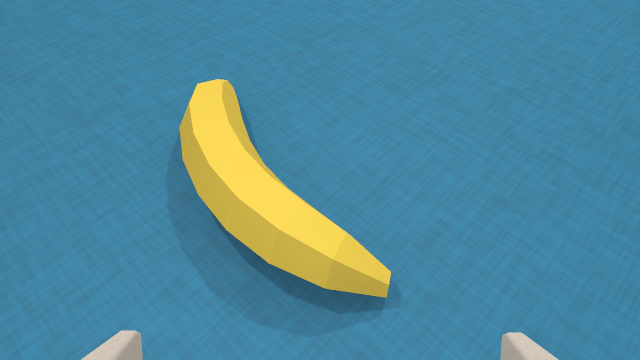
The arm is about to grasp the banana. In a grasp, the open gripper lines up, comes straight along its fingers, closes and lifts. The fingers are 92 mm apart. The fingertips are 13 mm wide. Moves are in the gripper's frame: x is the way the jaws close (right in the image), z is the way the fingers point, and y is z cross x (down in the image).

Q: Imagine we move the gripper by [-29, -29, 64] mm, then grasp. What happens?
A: It slips out of the fingers as they lift.

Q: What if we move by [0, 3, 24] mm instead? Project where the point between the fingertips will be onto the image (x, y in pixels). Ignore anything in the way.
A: [321, 317]
